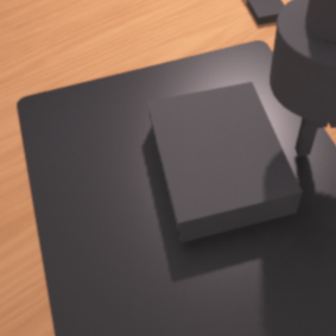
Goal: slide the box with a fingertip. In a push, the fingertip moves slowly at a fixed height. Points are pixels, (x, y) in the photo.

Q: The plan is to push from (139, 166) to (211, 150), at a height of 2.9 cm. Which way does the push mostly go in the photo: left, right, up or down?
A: right

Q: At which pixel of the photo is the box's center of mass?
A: (219, 155)

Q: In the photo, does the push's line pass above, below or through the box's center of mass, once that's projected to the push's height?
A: Through it

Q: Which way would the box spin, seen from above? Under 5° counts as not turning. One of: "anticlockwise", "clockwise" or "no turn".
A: no turn
